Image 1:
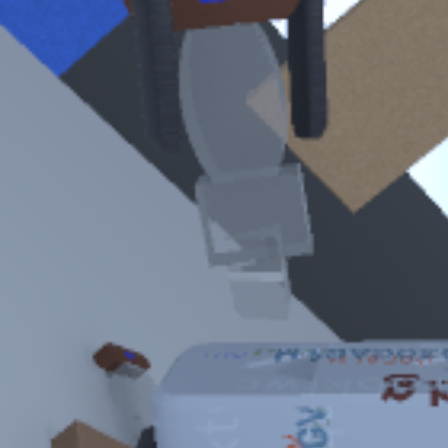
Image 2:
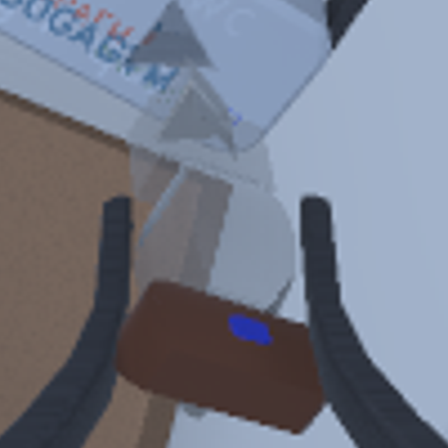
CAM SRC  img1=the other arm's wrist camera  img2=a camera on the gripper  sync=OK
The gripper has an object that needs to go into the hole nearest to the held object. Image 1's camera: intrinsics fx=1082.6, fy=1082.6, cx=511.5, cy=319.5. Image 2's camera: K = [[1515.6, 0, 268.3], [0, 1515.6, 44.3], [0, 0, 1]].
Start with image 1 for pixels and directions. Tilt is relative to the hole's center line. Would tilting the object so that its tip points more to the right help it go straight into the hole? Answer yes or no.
no
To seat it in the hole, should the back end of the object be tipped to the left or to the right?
right
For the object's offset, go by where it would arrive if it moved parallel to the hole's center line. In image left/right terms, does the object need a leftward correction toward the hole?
No
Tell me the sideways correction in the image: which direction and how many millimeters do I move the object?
Right, 2.2 mm
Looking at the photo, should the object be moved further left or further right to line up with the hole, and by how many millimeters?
Further right, 2.2 mm
